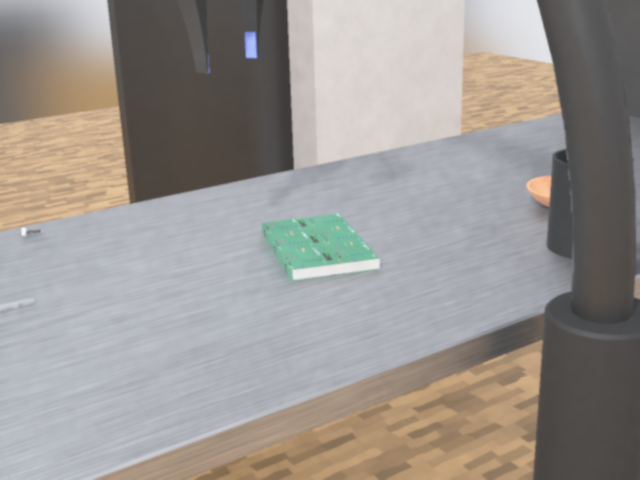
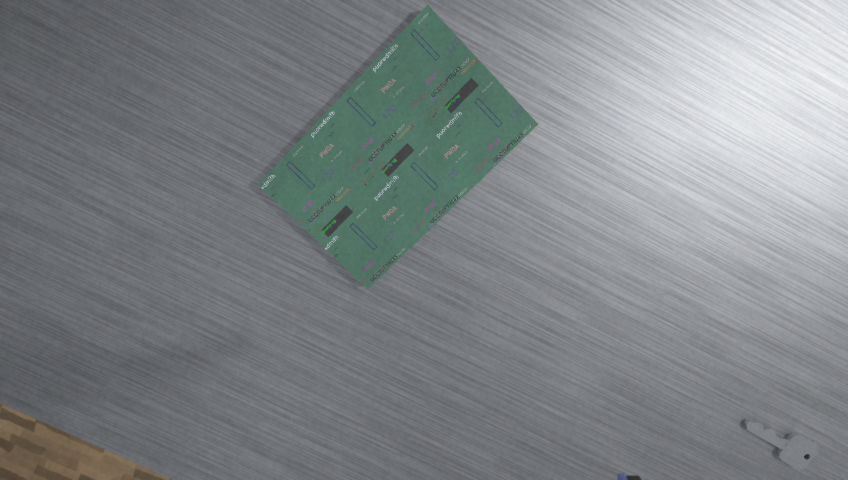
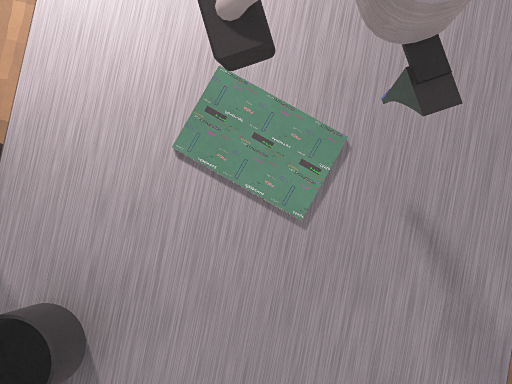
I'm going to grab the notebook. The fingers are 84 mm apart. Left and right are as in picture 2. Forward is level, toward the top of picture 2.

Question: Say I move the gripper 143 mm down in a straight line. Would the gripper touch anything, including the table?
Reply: No
